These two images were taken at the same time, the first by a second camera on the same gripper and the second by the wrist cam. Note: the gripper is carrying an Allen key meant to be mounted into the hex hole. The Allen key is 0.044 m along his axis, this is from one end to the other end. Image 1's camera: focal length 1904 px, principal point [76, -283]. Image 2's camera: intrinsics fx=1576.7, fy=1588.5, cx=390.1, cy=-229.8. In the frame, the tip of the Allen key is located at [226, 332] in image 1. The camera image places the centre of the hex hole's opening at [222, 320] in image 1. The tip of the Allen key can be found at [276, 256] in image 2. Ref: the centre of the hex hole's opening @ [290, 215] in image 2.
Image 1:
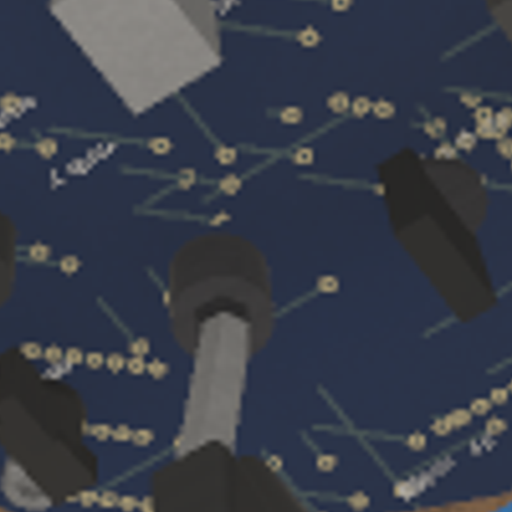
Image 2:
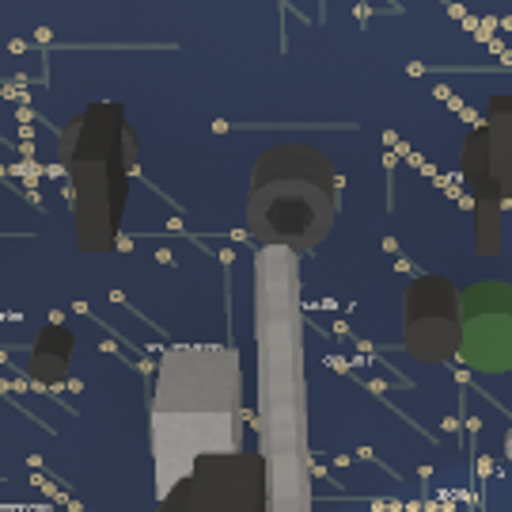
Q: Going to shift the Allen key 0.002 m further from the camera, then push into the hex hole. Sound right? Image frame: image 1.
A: No. Swing the Allen key's rear end 9° to the right and 5° further from the camera, pivoting on its tip. Then make that move, and push it straight in.
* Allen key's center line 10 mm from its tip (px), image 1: [211, 417]
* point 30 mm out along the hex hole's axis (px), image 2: [264, 485]
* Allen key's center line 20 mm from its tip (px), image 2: [284, 462]
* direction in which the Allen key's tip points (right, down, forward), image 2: [-0.09, -0.50, 0.86]
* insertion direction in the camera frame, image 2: [0.00, -0.36, 0.93]
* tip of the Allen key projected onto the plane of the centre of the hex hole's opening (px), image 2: [278, 228]
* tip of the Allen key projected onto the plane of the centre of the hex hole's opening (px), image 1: [223, 300]
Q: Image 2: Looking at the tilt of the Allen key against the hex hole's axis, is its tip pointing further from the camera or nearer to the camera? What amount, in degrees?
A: nearer, 8°
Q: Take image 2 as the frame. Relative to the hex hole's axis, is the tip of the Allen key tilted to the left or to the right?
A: left
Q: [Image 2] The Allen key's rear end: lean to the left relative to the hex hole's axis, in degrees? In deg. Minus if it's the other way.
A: -6
